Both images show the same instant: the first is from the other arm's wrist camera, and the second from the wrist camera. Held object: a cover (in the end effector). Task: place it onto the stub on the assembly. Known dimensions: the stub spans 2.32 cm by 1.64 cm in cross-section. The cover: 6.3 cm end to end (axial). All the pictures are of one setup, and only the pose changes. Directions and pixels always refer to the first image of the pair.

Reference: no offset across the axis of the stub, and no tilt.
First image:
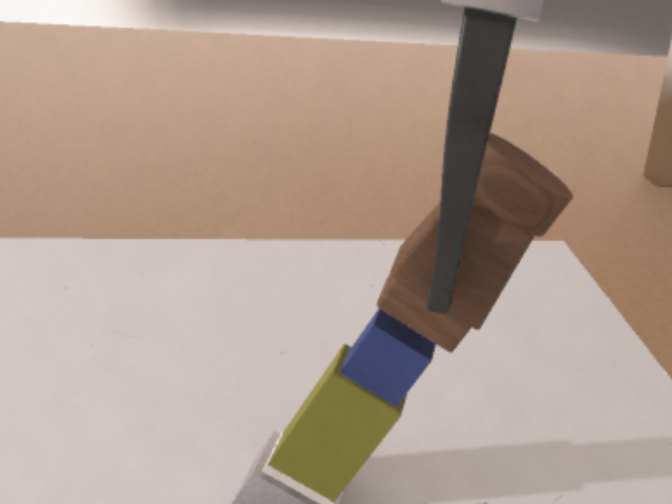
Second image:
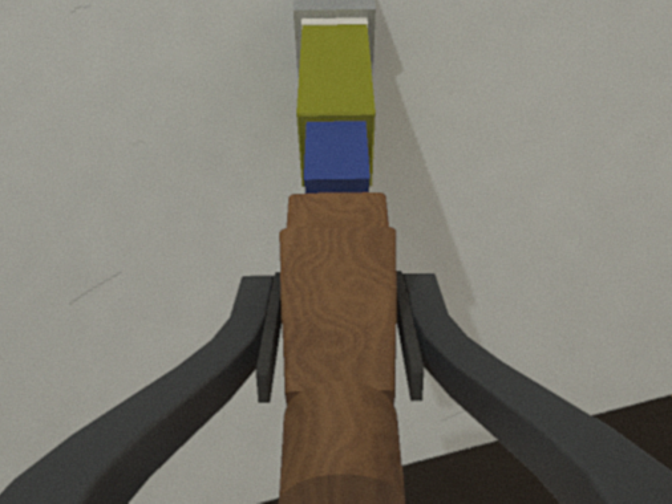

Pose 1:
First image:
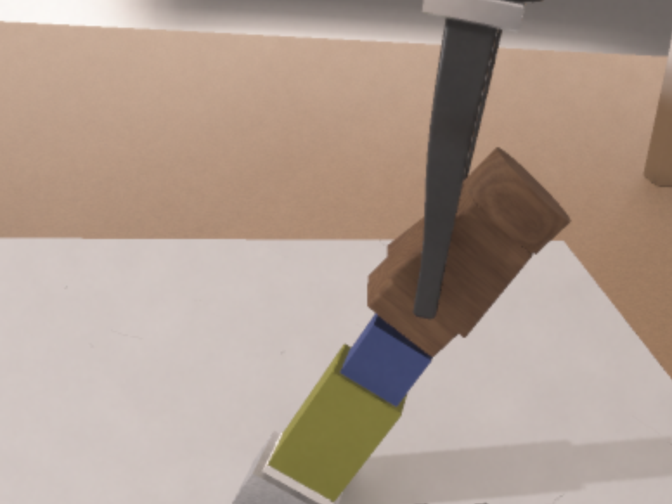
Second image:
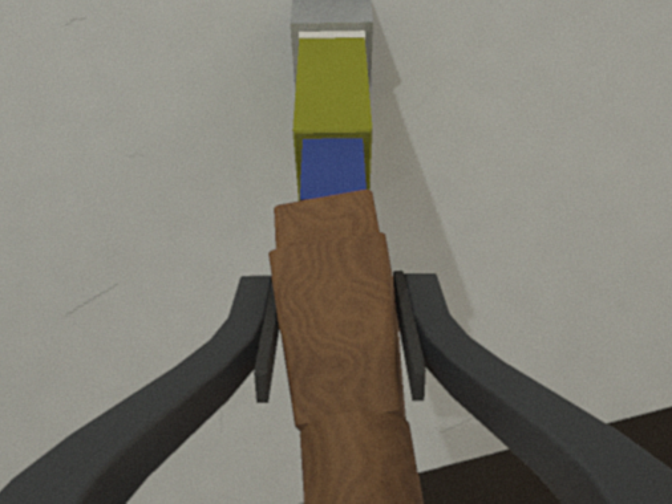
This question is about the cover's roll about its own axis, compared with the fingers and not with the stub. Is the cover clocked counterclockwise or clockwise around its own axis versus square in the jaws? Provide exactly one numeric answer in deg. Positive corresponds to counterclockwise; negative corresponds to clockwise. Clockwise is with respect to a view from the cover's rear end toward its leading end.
8
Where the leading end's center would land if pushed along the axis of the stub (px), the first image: (394, 324)
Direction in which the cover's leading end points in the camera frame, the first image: [-0.69, 0.63, 0.36]

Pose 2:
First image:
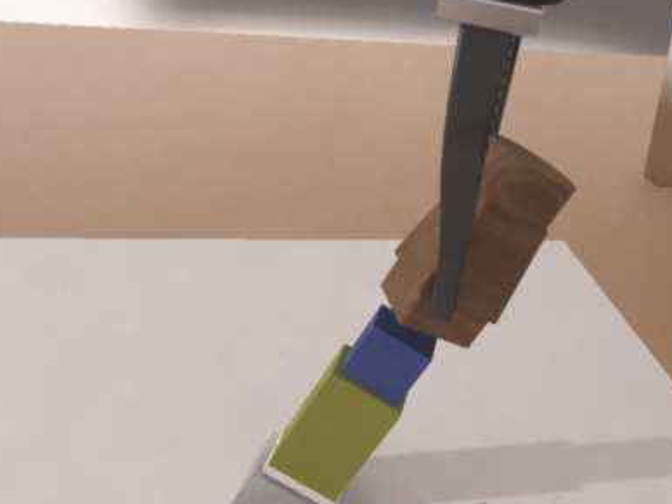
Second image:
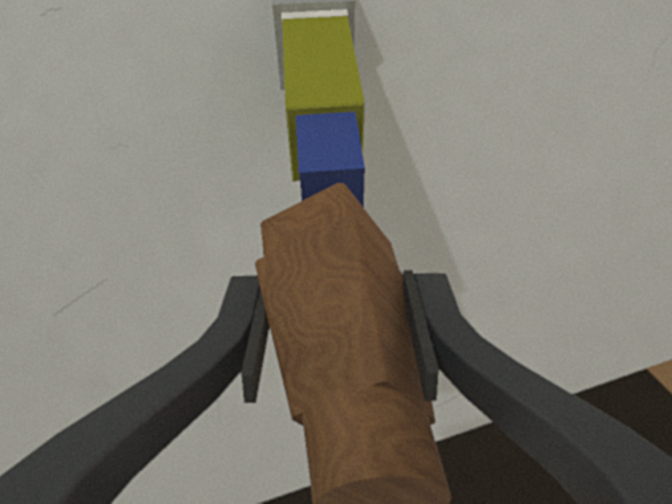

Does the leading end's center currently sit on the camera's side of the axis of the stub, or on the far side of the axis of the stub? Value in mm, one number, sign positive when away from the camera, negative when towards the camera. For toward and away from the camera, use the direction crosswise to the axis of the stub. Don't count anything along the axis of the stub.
-2

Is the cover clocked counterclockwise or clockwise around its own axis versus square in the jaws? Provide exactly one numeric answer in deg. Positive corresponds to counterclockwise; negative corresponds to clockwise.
27
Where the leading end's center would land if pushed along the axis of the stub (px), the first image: (409, 336)
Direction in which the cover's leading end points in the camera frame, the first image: [-0.56, 0.72, 0.41]

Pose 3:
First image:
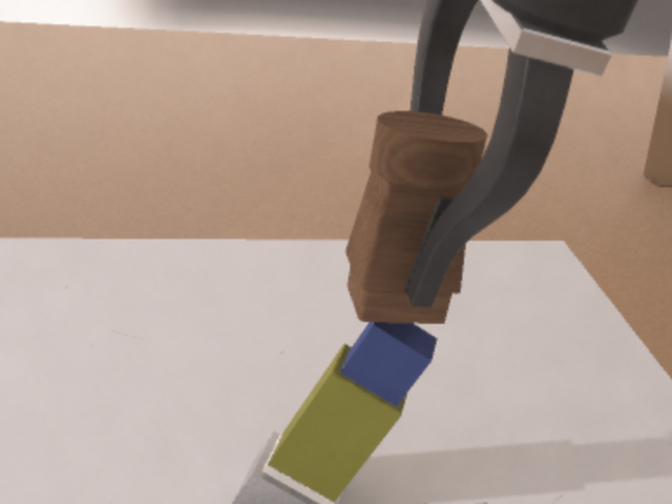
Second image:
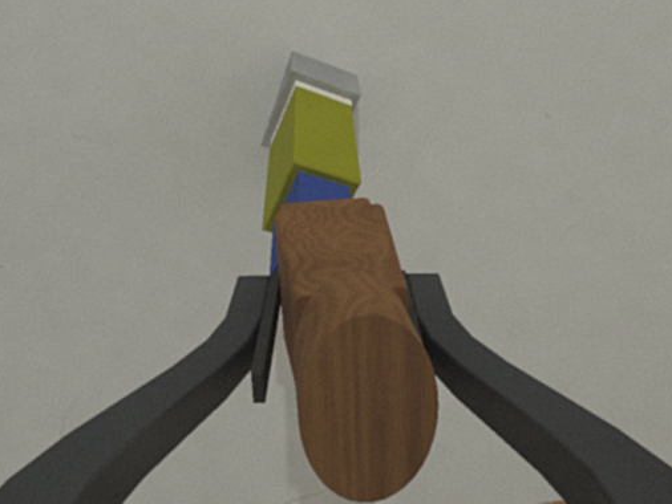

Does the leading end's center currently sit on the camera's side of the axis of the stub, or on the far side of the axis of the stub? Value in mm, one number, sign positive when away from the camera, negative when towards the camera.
0

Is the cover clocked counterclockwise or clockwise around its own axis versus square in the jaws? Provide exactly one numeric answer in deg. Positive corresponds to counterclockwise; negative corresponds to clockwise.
2
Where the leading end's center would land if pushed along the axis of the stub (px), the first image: (386, 317)
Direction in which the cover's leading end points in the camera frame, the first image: [-0.21, 0.79, 0.57]

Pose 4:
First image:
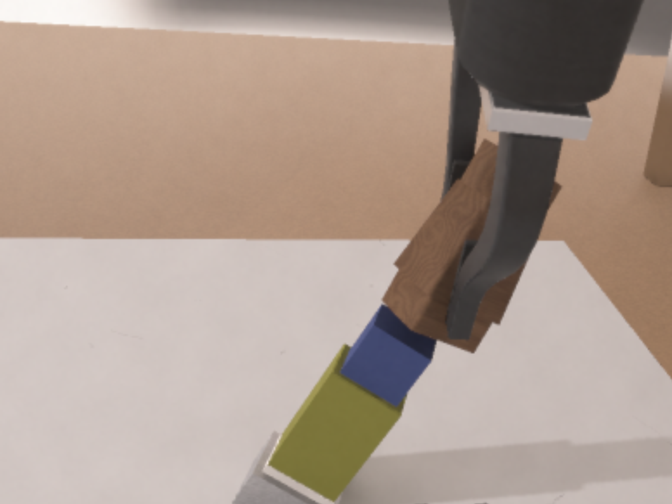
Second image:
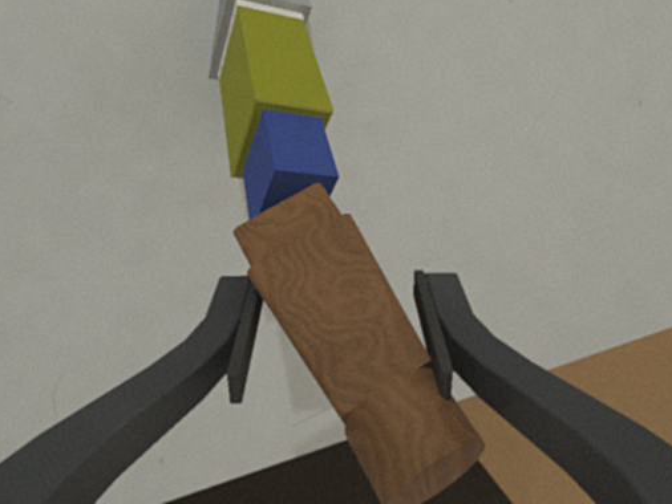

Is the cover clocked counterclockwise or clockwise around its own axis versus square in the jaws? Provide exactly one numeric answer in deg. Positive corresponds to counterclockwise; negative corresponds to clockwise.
11
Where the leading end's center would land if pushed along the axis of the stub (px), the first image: (418, 339)
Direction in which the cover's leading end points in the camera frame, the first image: [-0.50, 0.83, 0.24]
